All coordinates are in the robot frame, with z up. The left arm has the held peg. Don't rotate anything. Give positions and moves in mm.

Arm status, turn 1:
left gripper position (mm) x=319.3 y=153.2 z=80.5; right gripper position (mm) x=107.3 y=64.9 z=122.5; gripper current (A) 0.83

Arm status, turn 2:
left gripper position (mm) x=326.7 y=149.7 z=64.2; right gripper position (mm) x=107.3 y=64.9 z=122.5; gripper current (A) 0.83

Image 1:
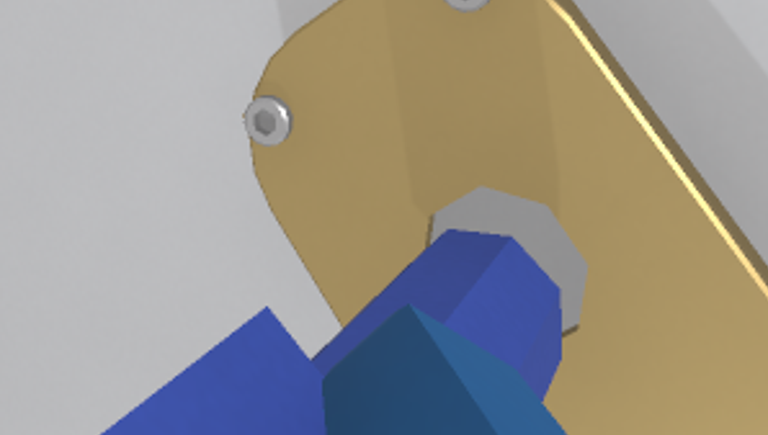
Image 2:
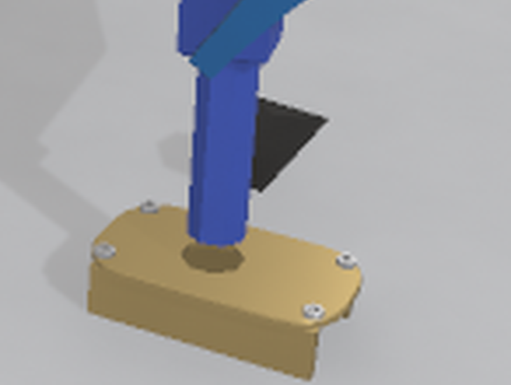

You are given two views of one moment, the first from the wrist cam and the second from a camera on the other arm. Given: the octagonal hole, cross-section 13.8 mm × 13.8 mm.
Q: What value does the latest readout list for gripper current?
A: 0.83 A
